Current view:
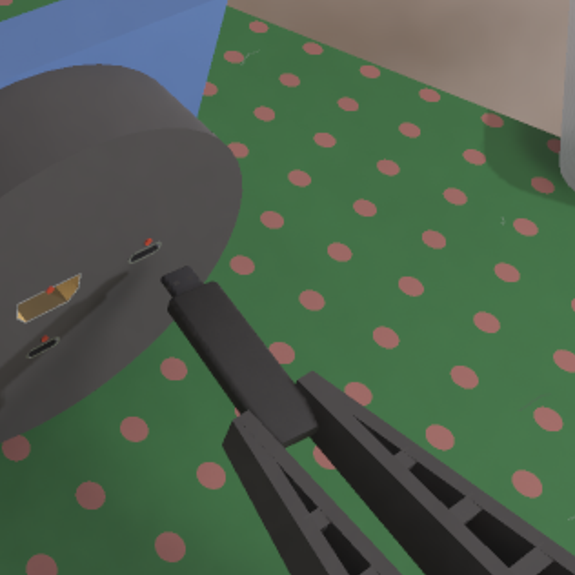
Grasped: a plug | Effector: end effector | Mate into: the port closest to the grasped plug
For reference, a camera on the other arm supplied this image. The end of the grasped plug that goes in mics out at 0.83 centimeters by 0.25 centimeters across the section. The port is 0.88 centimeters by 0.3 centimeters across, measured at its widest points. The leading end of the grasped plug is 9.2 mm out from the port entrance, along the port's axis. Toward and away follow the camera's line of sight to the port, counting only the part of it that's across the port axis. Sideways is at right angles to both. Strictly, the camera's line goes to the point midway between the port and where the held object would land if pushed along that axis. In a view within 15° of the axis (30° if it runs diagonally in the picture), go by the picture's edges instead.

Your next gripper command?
Swing the plug's rear end 5 degrees right and 3 degrees away from the camera, pivoting on its tip. Twist it 2 degrees clockwise, as seen from its rear end. Shift the plug 0.20 cm left. Then guide it straight in.
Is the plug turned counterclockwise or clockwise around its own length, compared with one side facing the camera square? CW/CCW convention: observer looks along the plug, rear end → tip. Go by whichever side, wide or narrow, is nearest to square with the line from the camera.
Clockwise
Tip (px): [174, 273]
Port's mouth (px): [144, 252]
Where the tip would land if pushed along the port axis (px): [151, 246]
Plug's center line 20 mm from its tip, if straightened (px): [230, 334]
